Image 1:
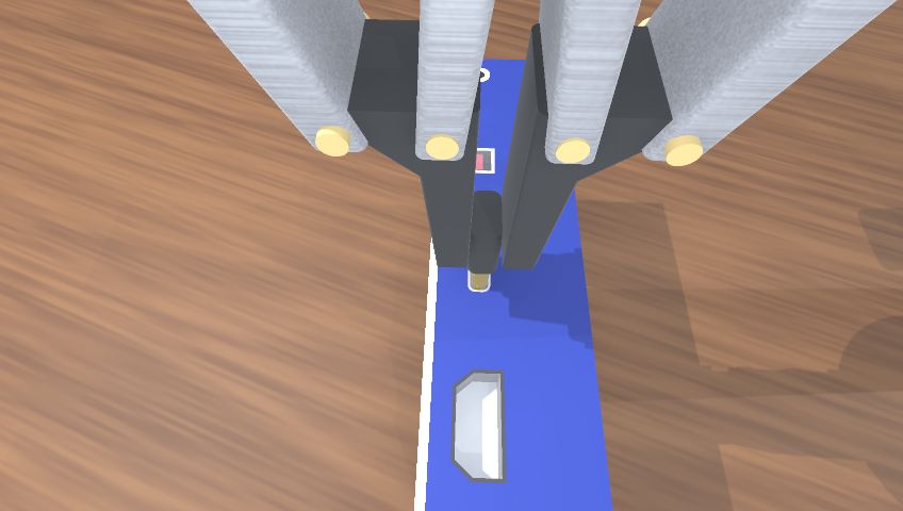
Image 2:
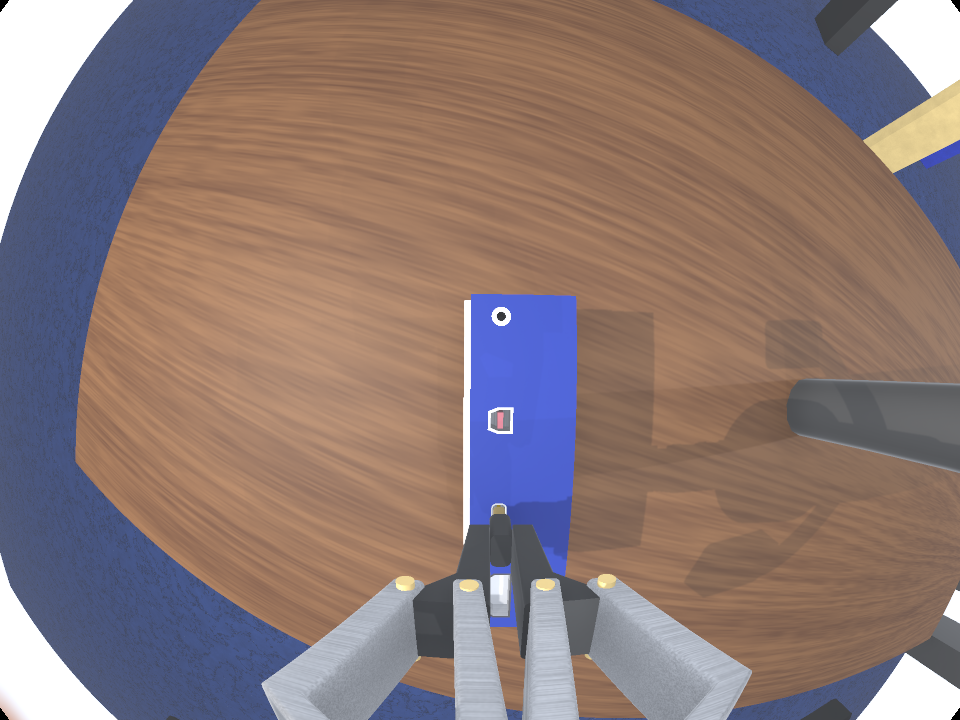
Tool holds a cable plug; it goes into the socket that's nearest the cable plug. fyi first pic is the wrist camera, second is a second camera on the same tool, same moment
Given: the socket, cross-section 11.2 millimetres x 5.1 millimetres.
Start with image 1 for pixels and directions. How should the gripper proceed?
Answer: It's lined up and straight, so guide it straight in.

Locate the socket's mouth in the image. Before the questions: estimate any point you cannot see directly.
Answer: (479, 271)

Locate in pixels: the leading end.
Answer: (479, 269)

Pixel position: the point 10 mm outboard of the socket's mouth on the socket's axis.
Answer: (481, 255)

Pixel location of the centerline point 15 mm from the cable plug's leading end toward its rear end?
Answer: (482, 243)

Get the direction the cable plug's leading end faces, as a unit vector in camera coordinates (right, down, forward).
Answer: [0.00, 0.47, 0.88]

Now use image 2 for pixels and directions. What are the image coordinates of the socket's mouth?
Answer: (498, 517)

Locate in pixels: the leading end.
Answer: (498, 518)

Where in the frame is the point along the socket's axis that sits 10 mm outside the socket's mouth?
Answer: (499, 527)

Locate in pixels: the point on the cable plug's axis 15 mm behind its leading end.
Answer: (499, 534)

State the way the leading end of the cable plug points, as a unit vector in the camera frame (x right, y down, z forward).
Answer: [0.02, 0.02, 1.00]

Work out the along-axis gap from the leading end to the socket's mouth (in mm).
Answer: 1.5

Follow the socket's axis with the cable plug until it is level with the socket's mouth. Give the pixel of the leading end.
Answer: (498, 517)

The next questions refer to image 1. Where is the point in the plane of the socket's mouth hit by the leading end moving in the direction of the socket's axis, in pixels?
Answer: (479, 271)

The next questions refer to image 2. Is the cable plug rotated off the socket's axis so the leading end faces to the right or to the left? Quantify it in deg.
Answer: 0.1° right
